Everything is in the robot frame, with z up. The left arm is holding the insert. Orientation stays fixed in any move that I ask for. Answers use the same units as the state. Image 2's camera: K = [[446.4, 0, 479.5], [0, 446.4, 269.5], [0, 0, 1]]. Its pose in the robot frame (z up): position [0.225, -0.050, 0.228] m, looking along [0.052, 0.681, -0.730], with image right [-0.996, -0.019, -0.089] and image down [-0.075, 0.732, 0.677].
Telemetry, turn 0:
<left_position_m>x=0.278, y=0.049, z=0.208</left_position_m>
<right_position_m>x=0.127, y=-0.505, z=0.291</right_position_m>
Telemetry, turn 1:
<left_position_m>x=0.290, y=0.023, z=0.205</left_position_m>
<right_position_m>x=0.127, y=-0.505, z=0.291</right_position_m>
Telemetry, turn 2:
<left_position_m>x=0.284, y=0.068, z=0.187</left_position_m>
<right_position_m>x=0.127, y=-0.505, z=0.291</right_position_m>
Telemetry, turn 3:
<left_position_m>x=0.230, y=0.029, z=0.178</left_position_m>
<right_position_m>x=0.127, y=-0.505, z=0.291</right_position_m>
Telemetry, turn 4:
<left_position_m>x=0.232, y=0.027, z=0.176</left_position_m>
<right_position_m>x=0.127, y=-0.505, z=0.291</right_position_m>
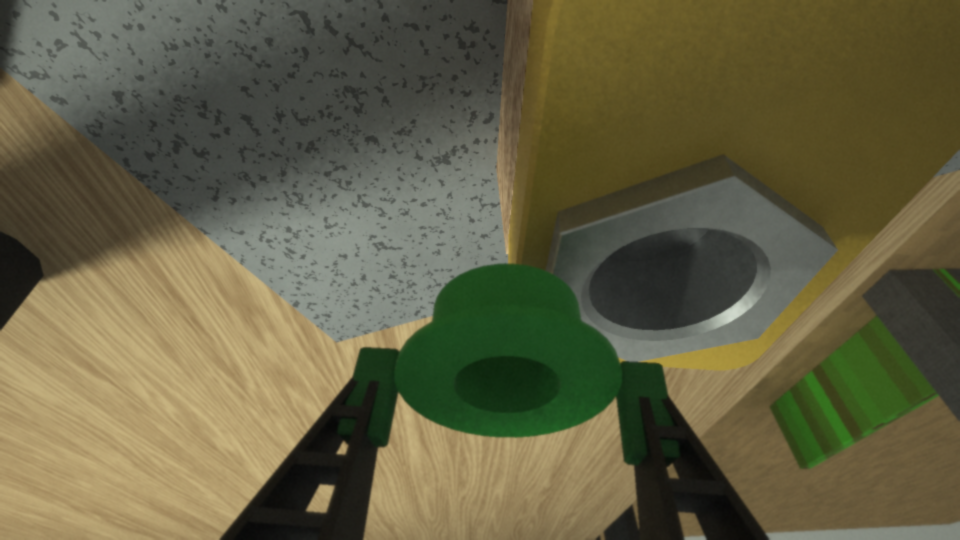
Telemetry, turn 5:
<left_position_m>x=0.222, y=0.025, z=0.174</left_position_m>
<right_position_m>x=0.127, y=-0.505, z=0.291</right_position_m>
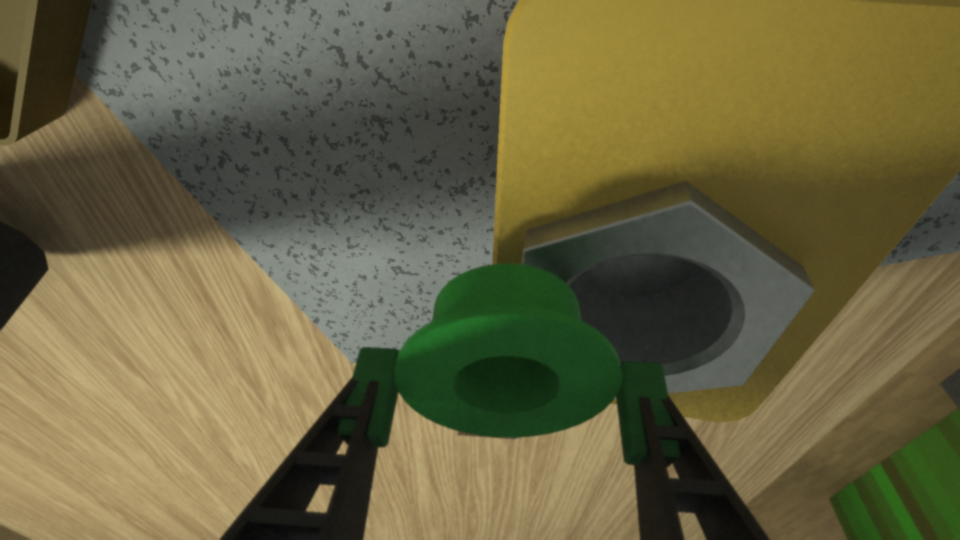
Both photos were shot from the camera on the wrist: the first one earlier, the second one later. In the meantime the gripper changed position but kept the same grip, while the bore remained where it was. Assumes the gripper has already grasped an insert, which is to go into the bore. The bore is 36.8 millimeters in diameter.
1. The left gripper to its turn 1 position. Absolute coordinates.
x=0.290, y=0.023, z=0.205
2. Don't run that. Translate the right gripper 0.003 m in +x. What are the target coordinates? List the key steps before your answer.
Now at x=0.127, y=-0.505, z=0.291
Move by x=0.003, y=0.000, z=0.000
x: 0.127 + 0.003 = 0.130
y: -0.505 + 0.000 = -0.505
z: 0.291 + 0.000 = 0.291
Answer: x=0.130, y=-0.505, z=0.291
